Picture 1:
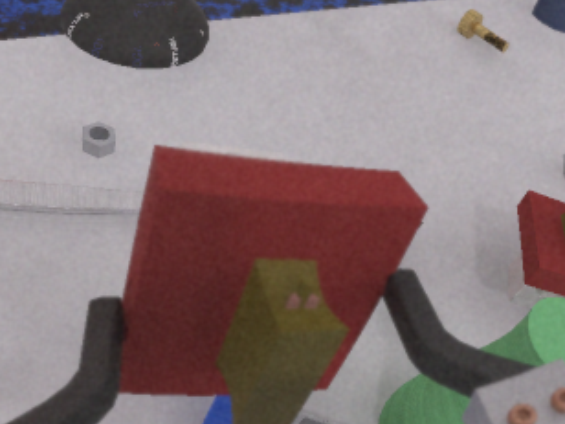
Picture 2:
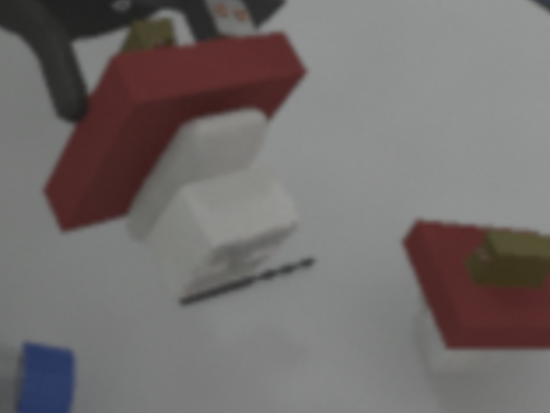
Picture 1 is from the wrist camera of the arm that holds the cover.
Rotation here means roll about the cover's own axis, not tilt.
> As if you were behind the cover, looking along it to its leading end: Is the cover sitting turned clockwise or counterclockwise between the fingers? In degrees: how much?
clockwise, 17 deg
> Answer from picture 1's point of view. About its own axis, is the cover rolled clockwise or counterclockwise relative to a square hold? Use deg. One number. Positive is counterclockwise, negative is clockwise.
-17
